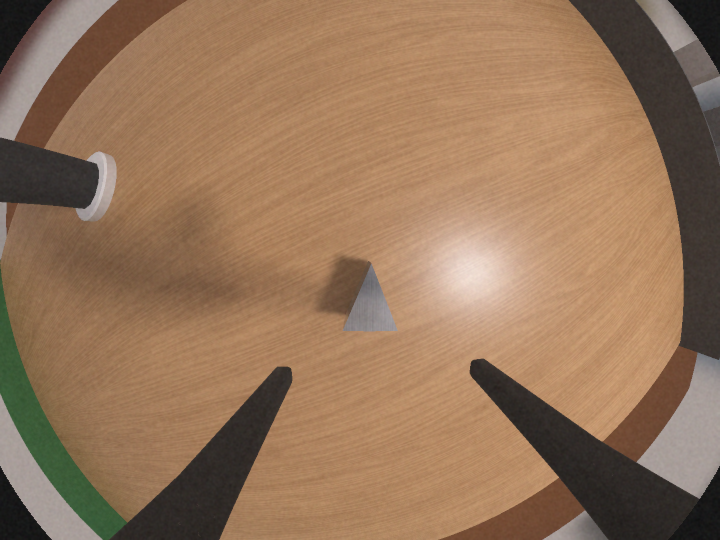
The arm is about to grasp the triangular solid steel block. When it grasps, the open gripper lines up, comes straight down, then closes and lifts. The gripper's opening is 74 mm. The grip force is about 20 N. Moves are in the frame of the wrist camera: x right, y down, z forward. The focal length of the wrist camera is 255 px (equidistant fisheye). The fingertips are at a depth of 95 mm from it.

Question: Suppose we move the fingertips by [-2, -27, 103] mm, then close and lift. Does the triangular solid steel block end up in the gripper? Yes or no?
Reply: Yes
